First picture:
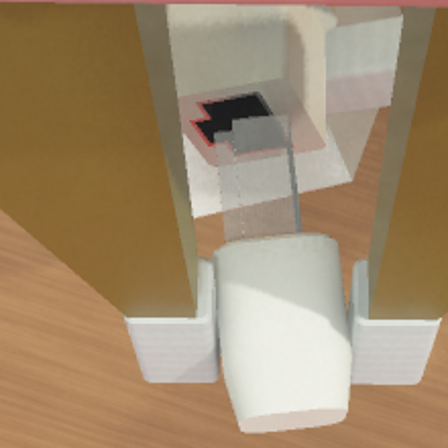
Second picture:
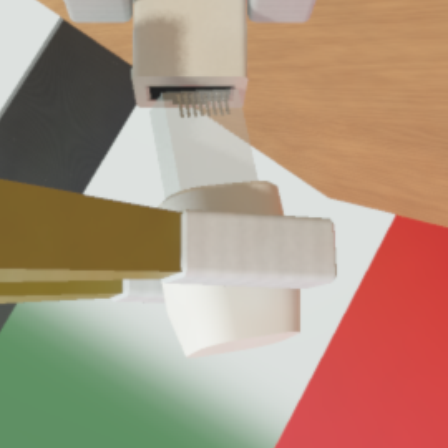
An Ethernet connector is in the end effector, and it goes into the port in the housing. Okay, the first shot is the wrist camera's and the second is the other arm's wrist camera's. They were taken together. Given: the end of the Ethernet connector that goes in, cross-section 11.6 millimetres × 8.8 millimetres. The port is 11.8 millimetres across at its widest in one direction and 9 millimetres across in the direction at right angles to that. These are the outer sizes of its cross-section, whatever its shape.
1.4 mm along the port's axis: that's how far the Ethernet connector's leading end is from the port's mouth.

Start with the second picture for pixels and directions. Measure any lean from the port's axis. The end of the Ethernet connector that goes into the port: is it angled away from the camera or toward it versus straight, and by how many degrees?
Away from the camera, 3.6°
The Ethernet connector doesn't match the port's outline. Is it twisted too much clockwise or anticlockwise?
clockwise
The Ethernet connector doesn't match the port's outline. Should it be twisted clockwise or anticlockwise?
anticlockwise
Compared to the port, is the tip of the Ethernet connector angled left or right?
Left.
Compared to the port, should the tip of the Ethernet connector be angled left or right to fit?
Right.
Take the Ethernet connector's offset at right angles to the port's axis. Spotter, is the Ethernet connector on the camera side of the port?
Yes
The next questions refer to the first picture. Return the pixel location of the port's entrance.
(246, 125)
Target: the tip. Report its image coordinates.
(260, 135)
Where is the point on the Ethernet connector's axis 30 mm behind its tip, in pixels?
(288, 379)
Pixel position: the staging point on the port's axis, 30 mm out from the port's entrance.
(241, 359)
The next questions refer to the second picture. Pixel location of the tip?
(193, 98)
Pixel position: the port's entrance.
(190, 93)
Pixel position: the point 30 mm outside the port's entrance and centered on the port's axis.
(190, 303)
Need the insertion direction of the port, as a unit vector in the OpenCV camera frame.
[0.00, -0.94, 0.34]
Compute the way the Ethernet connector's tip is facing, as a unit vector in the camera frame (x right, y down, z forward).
[-0.19, -0.90, 0.39]
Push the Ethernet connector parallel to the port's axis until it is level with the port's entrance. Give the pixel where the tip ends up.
(193, 89)
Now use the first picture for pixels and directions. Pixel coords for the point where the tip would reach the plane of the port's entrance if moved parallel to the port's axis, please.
(260, 125)
